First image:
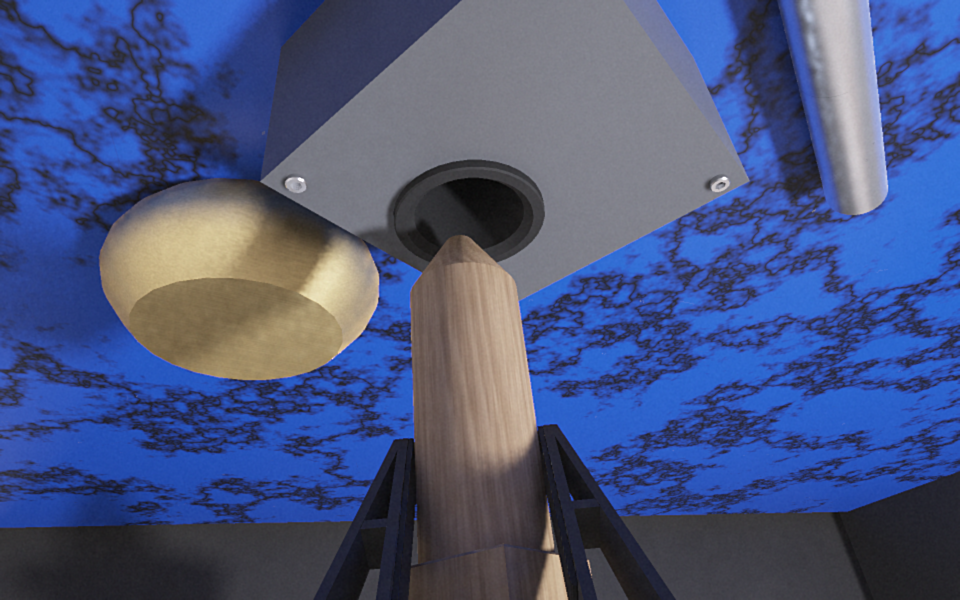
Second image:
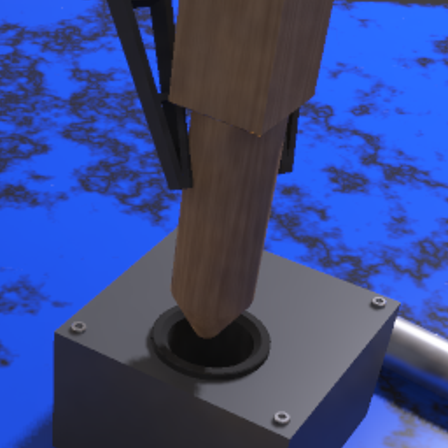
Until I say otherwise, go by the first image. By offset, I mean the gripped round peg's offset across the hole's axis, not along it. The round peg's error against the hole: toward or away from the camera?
Away

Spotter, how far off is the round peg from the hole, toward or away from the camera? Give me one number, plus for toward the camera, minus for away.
-2 mm

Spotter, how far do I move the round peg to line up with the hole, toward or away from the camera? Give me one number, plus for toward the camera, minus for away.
+2 mm

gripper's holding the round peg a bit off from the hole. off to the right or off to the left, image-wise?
to the left

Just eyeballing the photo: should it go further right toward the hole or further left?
It should go further right.

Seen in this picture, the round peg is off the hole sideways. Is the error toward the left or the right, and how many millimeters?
Toward the left, 3 mm
